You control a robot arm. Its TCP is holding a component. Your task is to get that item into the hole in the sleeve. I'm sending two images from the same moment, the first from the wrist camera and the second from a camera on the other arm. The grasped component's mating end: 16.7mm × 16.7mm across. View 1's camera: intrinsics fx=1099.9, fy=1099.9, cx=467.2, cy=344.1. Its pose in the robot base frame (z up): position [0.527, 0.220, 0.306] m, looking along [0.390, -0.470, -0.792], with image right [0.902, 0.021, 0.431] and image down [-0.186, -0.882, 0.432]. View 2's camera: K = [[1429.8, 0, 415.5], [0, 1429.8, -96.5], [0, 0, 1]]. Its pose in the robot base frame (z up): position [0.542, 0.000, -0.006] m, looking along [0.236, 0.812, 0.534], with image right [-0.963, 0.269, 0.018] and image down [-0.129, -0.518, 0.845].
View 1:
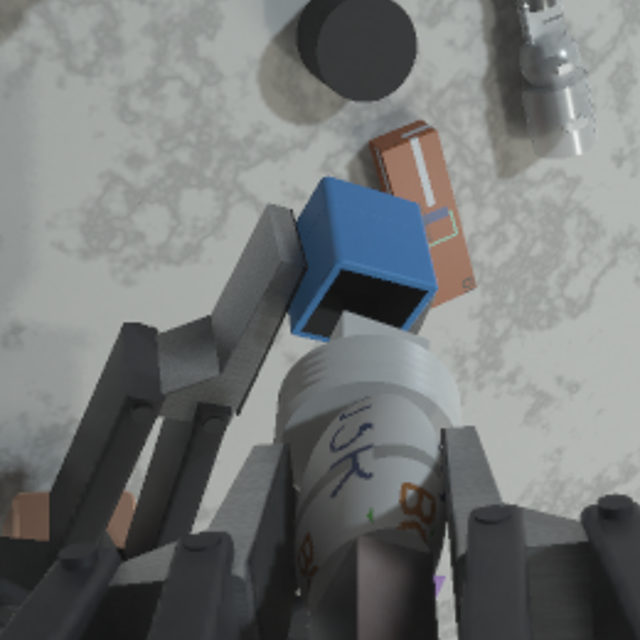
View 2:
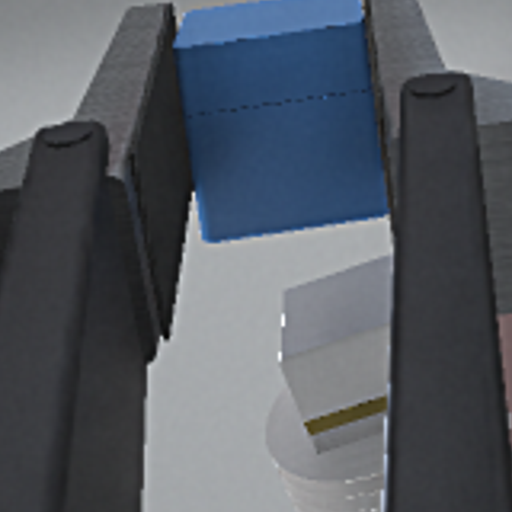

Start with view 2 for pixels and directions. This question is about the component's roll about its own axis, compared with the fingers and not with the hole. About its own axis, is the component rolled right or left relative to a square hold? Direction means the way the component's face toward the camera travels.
right

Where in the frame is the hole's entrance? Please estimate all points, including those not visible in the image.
(296, 200)

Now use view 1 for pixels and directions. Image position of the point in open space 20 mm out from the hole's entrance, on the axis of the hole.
(377, 390)

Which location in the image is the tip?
(369, 357)

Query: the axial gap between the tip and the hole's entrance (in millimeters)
16.1 mm

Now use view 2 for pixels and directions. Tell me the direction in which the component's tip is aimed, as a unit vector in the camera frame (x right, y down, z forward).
[-0.32, -0.90, -0.29]

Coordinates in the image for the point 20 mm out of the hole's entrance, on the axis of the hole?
(318, 350)

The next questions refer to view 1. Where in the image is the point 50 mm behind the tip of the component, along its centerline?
(370, 560)

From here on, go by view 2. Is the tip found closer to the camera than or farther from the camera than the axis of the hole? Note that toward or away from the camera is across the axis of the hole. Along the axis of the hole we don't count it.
farther

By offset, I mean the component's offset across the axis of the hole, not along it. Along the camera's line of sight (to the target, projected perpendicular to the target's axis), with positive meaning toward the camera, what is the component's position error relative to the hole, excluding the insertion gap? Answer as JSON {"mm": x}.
{"mm": -4.2}

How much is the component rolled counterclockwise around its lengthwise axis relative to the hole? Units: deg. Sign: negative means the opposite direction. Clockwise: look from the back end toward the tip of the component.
+3

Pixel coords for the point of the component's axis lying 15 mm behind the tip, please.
(377, 395)

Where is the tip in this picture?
(339, 303)

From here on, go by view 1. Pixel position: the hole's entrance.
(364, 311)

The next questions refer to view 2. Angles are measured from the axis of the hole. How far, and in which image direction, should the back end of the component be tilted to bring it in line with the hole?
13° to the left

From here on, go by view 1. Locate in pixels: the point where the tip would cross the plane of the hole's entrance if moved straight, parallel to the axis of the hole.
(358, 293)

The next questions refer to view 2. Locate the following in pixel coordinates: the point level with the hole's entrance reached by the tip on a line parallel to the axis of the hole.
(322, 185)

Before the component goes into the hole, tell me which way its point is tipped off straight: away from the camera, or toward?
Toward

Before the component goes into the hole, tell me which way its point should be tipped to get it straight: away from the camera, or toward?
Away
